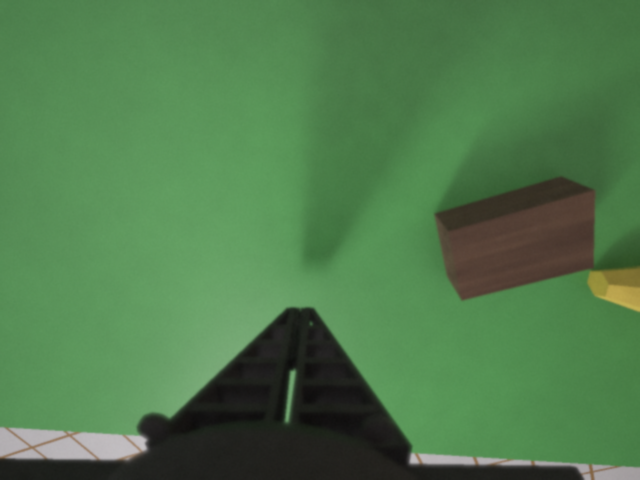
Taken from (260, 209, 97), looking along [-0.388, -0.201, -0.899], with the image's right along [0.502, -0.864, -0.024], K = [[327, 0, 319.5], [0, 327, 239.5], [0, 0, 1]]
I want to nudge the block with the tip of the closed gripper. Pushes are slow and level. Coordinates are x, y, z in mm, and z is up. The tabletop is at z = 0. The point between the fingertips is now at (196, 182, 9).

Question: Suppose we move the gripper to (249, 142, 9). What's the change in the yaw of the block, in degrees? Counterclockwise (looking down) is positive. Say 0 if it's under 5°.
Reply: 0

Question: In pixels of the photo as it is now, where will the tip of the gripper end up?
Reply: (502, 245)

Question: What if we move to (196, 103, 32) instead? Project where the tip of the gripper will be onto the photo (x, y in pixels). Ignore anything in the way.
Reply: (510, 461)

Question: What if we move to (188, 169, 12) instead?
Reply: (320, 350)
